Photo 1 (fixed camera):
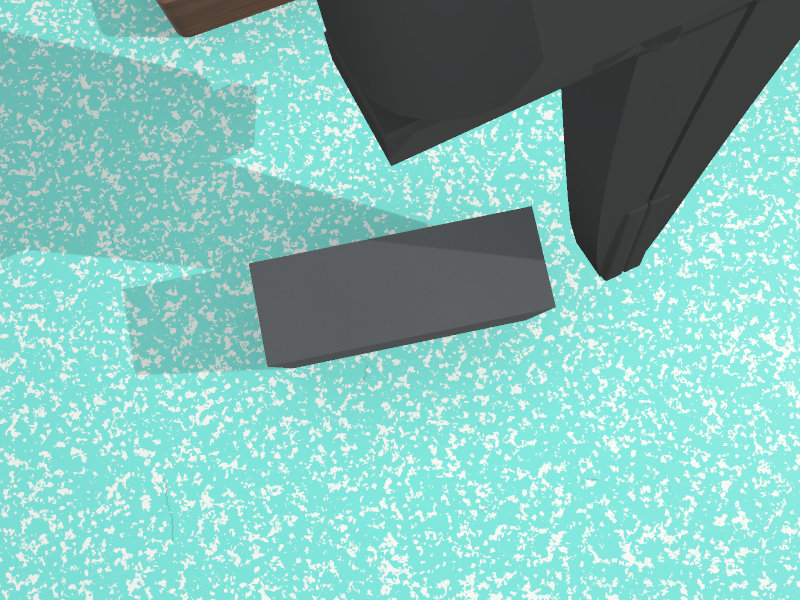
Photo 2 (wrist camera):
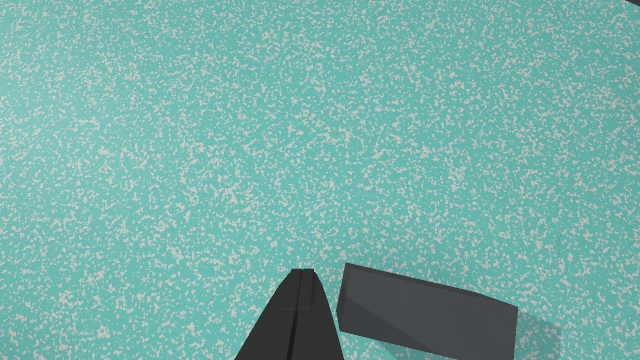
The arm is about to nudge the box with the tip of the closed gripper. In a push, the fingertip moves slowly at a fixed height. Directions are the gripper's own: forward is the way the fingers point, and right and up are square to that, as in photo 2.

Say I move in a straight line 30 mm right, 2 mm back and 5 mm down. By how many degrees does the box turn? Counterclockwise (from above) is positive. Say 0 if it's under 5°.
0

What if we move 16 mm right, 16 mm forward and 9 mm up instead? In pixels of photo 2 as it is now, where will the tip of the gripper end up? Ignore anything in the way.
(335, 251)

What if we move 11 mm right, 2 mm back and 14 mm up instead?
(326, 255)

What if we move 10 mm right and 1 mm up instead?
(323, 279)
